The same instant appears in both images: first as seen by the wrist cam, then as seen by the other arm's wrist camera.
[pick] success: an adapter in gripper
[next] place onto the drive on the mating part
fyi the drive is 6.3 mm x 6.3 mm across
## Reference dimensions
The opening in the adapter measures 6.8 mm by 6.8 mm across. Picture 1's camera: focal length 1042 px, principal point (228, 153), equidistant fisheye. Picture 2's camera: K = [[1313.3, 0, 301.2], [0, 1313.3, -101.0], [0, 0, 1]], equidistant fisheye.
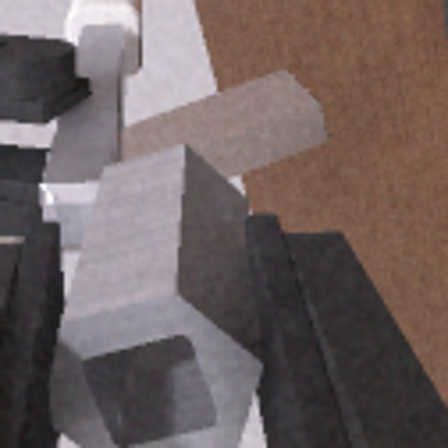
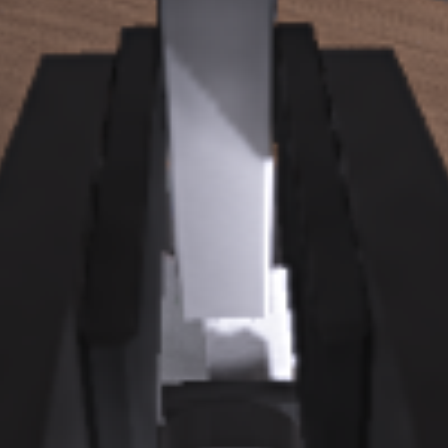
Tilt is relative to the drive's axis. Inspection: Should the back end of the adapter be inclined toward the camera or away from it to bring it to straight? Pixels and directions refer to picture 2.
The back end should be inclined 4° away from the camera.

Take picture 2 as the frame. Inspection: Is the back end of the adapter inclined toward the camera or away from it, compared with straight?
The back end is inclined 4° toward the camera.

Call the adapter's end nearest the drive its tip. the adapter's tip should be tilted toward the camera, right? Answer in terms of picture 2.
yes

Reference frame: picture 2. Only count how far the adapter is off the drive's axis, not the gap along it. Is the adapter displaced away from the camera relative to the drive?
Yes

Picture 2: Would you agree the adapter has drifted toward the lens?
No

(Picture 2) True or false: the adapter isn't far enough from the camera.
False
